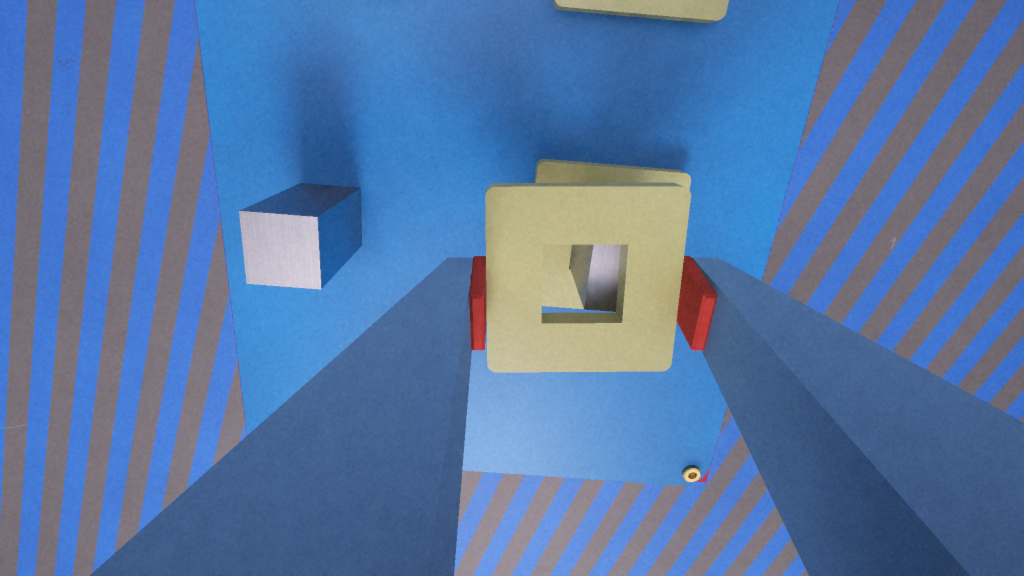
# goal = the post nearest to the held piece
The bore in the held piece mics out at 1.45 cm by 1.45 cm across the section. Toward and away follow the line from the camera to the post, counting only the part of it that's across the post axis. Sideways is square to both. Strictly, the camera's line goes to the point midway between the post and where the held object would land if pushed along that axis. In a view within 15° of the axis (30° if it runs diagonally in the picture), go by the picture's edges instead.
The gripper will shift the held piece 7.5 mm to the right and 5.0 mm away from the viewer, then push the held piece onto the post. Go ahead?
No. Tilt the held piece's back end 2° to the left, pivoting on its leading end. Turn it 5° clockwise, as seen from its back end. Then make that move, and guide it straight on.

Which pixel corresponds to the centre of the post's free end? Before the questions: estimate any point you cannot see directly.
(626, 278)

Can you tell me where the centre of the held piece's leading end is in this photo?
(579, 275)

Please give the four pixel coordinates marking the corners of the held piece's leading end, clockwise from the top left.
(485, 182), (681, 182), (662, 358), (487, 359)

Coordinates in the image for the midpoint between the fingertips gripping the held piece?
(579, 281)

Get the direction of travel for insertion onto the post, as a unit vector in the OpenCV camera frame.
[0.01, -0.36, 0.93]

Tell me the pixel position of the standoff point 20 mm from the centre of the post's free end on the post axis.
(654, 323)

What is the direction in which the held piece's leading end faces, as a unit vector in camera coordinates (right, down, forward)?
[-0.01, -0.32, 0.95]

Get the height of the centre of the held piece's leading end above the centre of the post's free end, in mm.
1.1 mm

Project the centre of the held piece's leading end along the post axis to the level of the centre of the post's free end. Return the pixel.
(578, 273)

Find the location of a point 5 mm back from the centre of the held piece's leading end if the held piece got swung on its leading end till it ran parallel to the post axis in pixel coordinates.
(582, 285)
